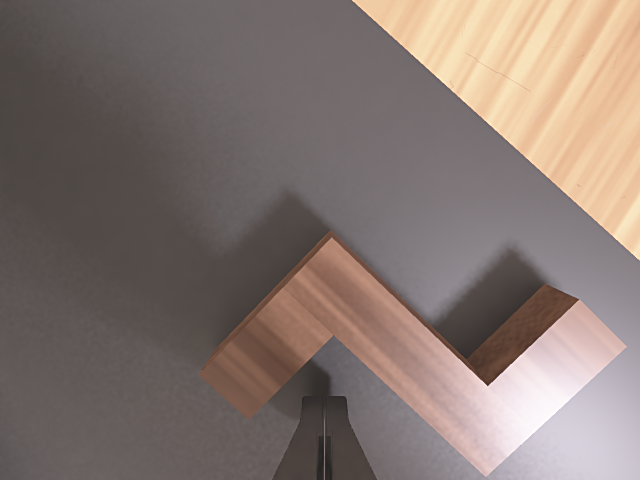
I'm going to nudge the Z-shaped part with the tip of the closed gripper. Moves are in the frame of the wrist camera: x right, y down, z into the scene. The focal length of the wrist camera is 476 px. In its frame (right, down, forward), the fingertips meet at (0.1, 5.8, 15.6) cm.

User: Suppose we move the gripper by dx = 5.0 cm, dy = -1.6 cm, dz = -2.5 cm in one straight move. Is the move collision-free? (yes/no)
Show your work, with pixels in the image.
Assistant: Path of the gripper's tip: (324, 418) to (508, 394)
Height above the table: 0.7 cm to 3.0 cm
After 1.8 cm, a finger hits the Z-shaped part at (416, 426).
Answer: no

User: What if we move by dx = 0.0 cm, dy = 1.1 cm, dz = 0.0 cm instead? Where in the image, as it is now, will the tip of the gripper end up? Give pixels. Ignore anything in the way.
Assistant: (324, 453)
